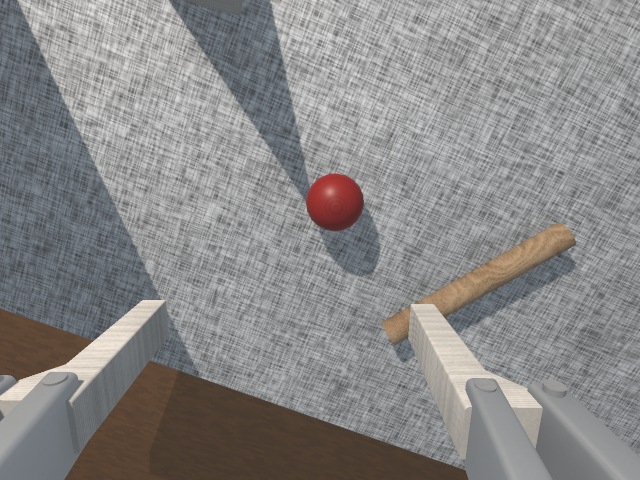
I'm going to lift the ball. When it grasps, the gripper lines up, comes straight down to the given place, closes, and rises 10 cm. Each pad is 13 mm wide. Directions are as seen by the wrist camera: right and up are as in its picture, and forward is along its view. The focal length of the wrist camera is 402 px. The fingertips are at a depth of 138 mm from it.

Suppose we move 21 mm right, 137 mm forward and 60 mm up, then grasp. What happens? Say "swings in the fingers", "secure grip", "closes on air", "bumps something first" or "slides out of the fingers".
secure grip
